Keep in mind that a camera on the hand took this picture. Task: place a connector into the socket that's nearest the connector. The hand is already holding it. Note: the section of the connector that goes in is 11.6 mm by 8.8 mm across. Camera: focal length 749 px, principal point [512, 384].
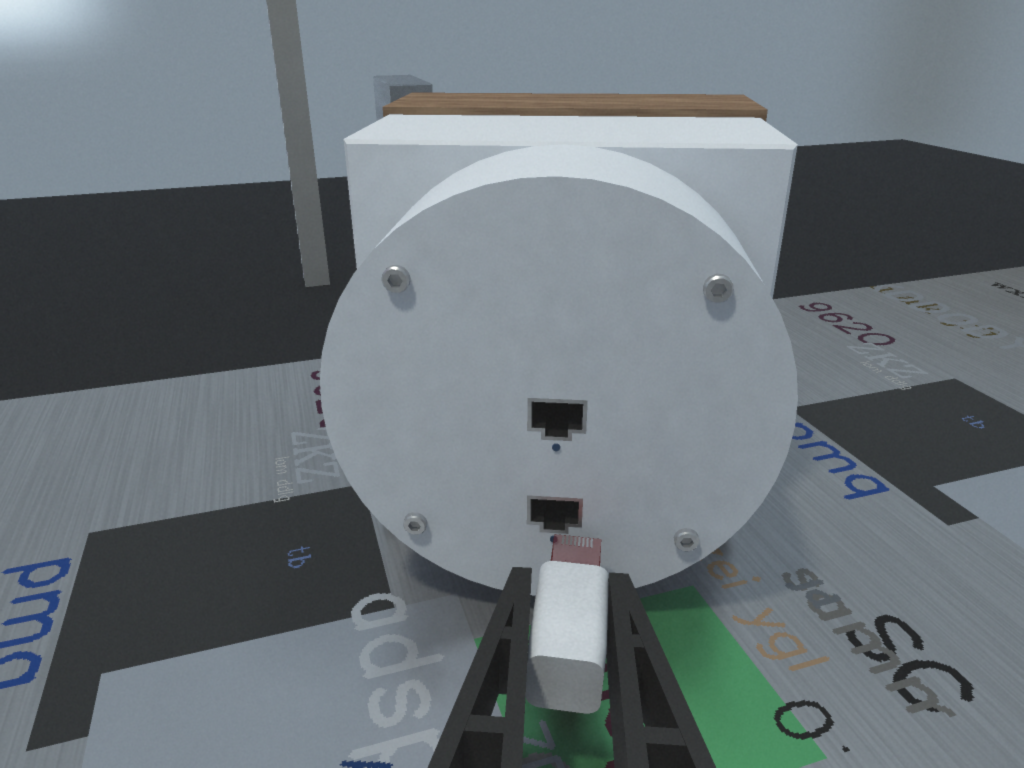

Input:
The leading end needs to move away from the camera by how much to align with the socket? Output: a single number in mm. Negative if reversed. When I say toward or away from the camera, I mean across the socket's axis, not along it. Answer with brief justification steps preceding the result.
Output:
Leading end at [576, 546], socket at [554, 511]
Gap along the axis ≈ 4.5 mm
Pushed straight in, it lands at [577, 535]
Its miss has a component of 22.0 px farther from the camera
Scale that way ≈ 3.2 px/mm
Offset = 22.0 / 3.2 = 6.9 mm
So: -6.9

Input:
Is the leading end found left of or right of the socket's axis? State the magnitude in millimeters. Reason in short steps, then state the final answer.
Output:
Leading end at [576, 546], socket at [554, 511]
Gap along the axis ≈ 4.5 mm
Pushed straight in, it lands at [577, 535]
Its miss has a component of 24.2 px right
Scale that way ≈ 3.98 px/mm
Offset = 24.2 / 3.98 = 6.1 mm
So: Right, 6.1 mm

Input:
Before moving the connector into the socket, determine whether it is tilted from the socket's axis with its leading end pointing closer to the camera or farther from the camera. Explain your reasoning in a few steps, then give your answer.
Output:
If it were straight, the connector would be seen about 39° from end-on
It's seen about 37° from end-on
Its rear end leans 39 - 37 = 2° closer to the camera, so its leading end points farther from the camera
So: Farther

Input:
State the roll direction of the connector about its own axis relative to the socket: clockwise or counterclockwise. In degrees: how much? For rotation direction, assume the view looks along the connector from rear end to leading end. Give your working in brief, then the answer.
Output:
Across its leading end, its midline runs from [553, 544] to [600, 549]
Matched to the socket, that would run from [553, 544] to [600, 548]
So it's rolled about 2° clockwise
So: Clockwise, 2°

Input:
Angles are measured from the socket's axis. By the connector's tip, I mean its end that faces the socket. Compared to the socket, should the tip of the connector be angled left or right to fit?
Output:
Left.
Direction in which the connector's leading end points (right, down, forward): [0.14, -0.42, 0.90]
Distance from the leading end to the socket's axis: 9.2 mm
